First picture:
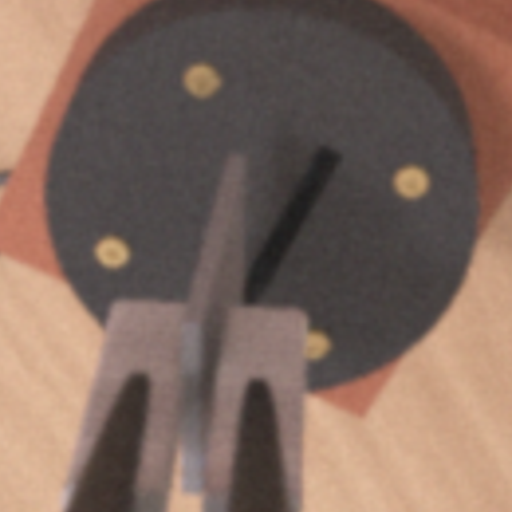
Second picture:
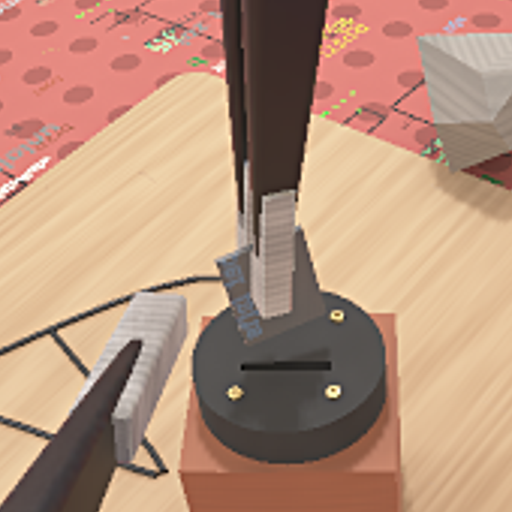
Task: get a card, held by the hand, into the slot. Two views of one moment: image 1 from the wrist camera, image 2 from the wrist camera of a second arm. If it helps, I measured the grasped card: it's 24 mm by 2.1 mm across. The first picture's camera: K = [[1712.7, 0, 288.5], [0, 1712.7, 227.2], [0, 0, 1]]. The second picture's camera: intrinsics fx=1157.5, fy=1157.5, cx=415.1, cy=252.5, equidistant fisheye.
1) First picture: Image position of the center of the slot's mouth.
[286, 228]
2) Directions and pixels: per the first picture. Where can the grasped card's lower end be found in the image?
[236, 238]
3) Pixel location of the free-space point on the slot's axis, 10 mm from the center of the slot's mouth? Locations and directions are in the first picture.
[281, 268]
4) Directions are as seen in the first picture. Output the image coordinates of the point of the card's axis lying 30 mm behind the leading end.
[194, 401]
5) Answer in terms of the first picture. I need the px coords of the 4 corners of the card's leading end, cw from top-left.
[228, 153], [246, 155], [242, 317], [225, 315]
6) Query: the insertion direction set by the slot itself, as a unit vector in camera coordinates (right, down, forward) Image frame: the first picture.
[0.07, -0.47, 0.88]
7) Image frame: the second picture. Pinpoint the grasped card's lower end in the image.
[285, 328]
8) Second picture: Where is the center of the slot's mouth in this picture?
[286, 366]
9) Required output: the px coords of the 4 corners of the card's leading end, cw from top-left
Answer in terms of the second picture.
[244, 343], [324, 309], [327, 313], [246, 347]
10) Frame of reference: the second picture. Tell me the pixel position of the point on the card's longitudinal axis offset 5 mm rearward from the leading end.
[281, 315]
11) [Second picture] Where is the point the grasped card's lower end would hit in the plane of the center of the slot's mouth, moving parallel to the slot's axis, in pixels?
[288, 349]
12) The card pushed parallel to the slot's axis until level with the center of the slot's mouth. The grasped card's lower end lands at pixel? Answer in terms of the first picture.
[242, 205]
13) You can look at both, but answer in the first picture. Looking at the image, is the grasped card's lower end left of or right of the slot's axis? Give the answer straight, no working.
left
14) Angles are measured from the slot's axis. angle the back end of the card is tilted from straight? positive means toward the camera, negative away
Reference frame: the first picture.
-7.2°
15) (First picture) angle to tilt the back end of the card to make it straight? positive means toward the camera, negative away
+7.2°
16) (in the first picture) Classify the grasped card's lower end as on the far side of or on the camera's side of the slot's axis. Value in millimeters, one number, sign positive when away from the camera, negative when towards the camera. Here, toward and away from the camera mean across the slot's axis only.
-2
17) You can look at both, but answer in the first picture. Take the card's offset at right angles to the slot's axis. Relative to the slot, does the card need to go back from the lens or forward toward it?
Back from the lens, 2 mm.
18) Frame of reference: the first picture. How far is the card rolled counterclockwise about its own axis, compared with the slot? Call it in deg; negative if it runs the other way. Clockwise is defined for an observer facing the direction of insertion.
23.8
